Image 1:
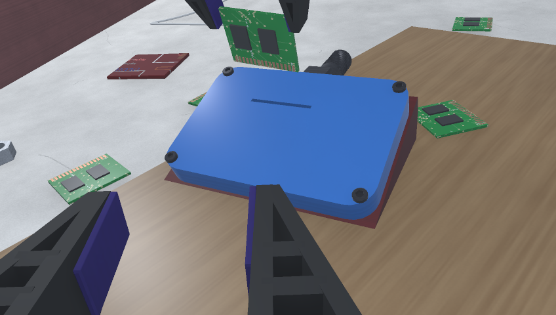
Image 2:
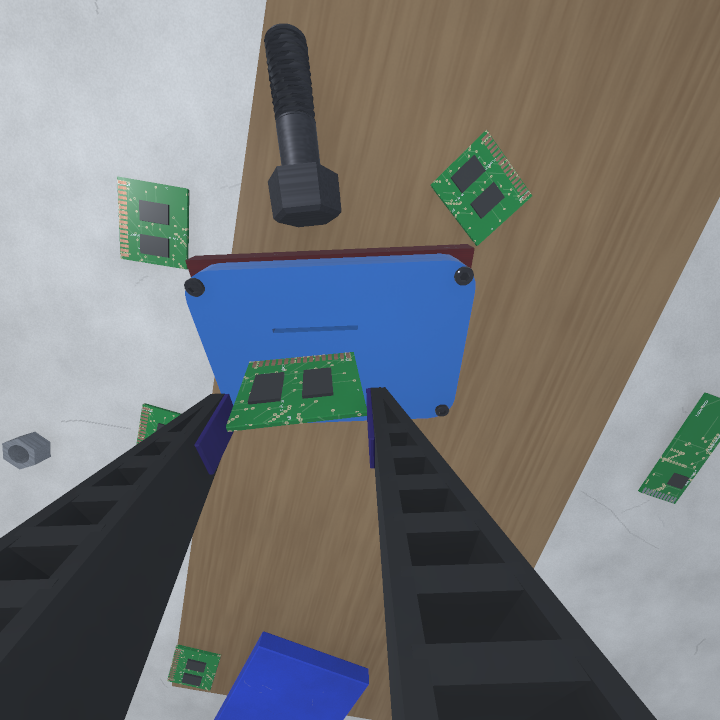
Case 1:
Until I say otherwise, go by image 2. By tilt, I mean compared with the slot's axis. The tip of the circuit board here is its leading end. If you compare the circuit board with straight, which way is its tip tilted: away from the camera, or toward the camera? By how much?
Away from the camera, 2 degrees
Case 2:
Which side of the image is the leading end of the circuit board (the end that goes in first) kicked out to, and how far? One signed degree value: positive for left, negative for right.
6°
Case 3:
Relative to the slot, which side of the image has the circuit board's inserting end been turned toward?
Left
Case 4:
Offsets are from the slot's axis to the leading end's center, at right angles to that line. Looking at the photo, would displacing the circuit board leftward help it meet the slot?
No
